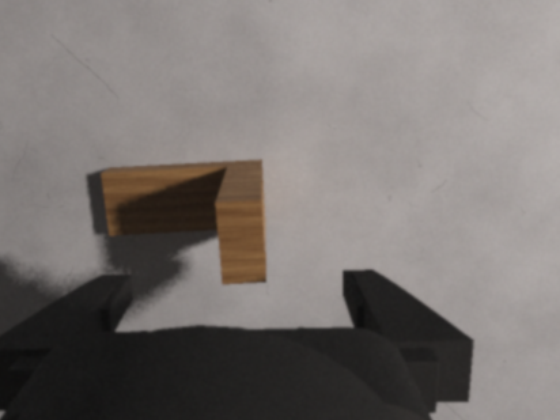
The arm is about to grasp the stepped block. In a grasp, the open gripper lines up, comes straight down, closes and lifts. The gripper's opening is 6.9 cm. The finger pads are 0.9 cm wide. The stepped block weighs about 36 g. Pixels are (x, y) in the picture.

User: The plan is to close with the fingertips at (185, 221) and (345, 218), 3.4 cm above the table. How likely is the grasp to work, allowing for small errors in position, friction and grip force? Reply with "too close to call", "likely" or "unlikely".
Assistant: likely
